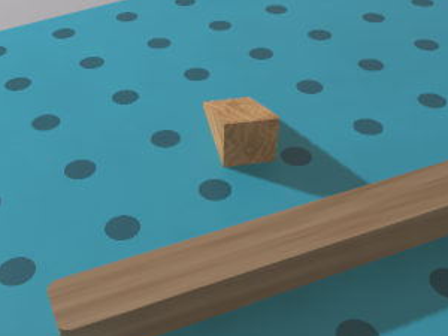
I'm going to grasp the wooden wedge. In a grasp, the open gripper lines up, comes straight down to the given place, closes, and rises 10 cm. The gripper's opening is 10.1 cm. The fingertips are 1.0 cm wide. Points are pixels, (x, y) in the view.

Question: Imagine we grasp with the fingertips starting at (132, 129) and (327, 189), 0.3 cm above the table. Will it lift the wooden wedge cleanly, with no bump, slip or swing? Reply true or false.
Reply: false
